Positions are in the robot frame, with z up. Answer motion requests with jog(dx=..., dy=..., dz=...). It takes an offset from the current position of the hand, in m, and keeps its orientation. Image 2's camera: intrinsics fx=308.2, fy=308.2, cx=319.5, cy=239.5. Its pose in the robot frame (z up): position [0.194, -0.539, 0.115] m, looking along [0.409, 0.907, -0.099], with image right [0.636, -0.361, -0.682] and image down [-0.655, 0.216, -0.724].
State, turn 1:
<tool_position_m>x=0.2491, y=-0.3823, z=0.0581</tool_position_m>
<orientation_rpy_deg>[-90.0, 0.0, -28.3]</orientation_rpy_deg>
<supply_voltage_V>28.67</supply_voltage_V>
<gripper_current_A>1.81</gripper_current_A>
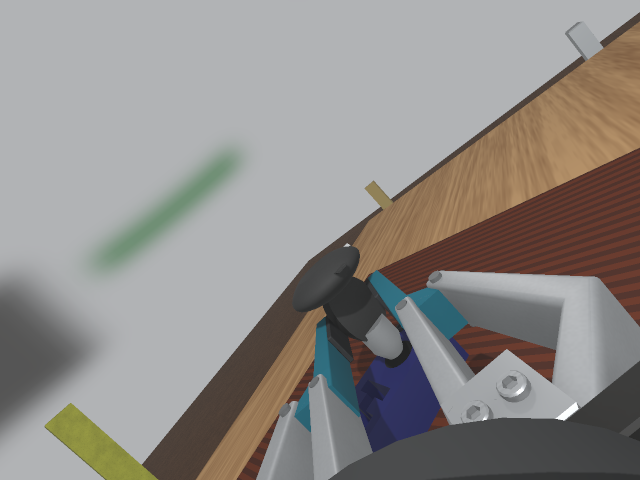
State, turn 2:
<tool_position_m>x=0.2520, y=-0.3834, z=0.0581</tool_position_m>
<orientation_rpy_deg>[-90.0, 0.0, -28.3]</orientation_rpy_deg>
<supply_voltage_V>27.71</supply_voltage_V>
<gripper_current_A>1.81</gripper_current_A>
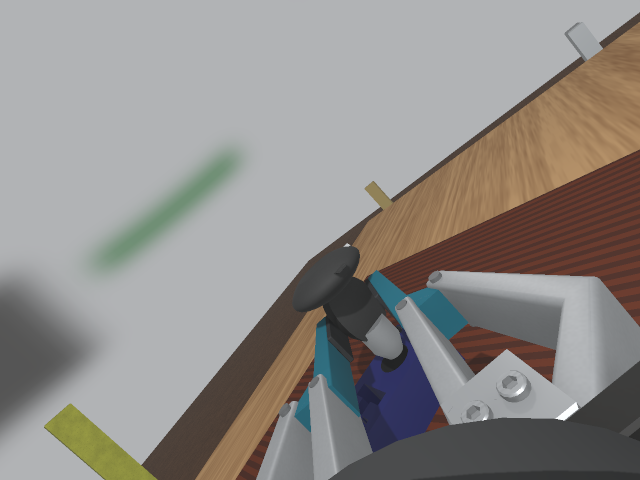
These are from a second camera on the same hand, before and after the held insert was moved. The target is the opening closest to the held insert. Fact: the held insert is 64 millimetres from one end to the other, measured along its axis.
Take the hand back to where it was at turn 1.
jog(dx=-0.0029, dy=0.0011, dz=0.0000)
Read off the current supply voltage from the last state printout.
27.71 V
